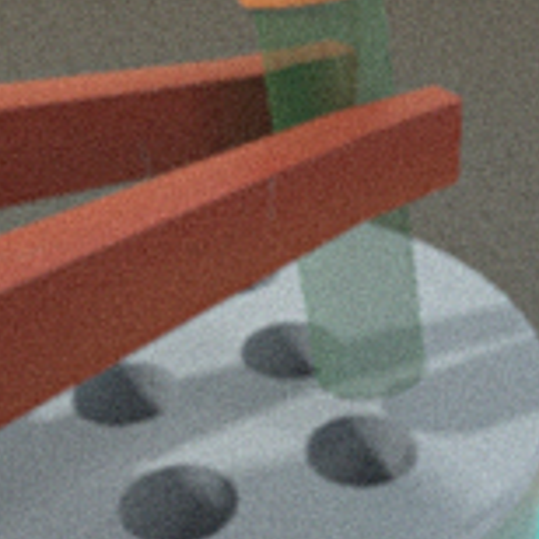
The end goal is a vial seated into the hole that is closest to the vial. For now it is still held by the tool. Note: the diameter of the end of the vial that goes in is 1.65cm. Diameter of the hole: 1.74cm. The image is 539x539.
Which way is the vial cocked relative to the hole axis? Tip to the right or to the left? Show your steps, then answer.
Tip at (372, 377)
50 mm back along its center line: (323, 34)
If it were straight, that would be at (373, 49)
The difference has a component of 51.0 px to the left
At about 7.92 px/mm, that's 51.0 / 7.92 = 6.4 mm
Its tail end leans asin(6.4 / 50) = 7° that way, so its tip points to the right
=> right

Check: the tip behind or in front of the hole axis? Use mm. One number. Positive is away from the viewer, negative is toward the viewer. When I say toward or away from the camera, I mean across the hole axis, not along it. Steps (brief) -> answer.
Tip at (372, 377), hole at (361, 449)
Gap along the axis ≈ 8.6 mm
Pushed straight in, it lands at (372, 421)
Its miss has a component of 27.6 px away from the viewer
Scale that way ≈ 4.11 px/mm
Offset = 27.6 / 4.11 = 6.7 mm
=> 6.7

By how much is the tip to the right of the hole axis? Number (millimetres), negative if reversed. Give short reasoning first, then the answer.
Tip at (372, 377), hole at (361, 449)
Gap along the axis ≈ 8.6 mm
Pushed straight in, it lands at (372, 421)
Its miss has a component of 10.7 px to the right
Scale that way ≈ 6.48 px/mm
Offset = 10.7 / 6.48 = 1.7 mm
=> 1.7

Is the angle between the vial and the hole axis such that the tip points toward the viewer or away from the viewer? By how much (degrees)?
10° toward
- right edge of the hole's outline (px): (418, 449)
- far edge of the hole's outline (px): (361, 413)
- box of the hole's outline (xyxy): [304, 413, 418, 487]
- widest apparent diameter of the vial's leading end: 98 px
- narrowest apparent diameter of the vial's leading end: 43 px
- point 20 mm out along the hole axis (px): (361, 340)
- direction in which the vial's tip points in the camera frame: [0.13, 0.86, 0.49]
